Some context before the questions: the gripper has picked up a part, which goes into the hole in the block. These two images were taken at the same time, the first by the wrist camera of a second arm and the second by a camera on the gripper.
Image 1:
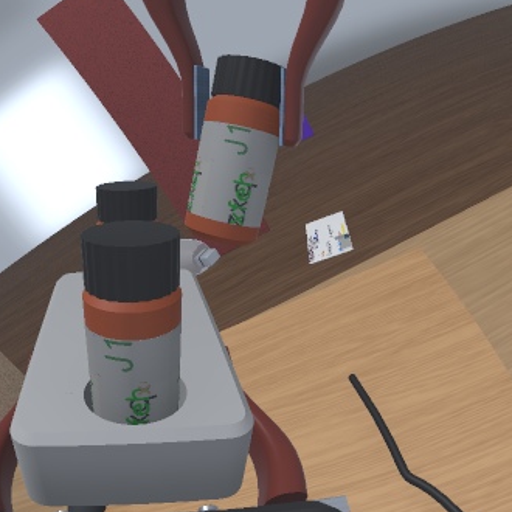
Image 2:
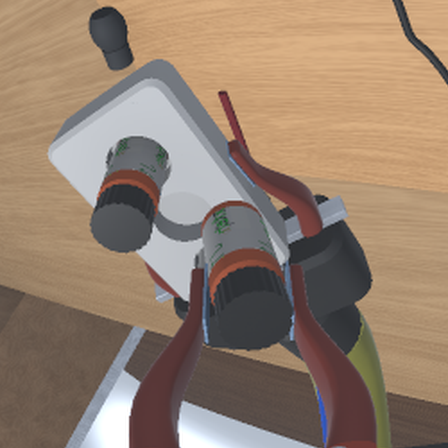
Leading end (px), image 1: (219, 237)
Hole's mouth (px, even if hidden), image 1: (131, 332)
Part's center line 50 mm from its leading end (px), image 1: (251, 79)
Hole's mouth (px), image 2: (183, 217)
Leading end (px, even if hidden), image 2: (232, 225)
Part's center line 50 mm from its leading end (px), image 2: (253, 311)
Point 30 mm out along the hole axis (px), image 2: (177, 263)
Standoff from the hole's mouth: 30 mm
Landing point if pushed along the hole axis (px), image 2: (232, 181)
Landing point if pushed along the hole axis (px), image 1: (214, 323)
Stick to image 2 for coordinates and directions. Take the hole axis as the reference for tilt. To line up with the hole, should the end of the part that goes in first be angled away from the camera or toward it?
toward
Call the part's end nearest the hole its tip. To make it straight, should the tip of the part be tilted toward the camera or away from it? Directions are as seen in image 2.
The tip should be tilted 9.1° toward the camera.
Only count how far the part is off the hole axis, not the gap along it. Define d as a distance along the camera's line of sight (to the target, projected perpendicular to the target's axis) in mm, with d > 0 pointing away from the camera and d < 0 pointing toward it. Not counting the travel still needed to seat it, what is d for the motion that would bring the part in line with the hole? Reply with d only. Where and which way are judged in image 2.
20
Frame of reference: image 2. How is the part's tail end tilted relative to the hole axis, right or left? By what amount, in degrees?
Right, 6.2°
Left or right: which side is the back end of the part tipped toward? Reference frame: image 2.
Right
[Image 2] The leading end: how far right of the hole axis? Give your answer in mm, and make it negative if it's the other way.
+20
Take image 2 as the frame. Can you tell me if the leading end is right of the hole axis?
Yes
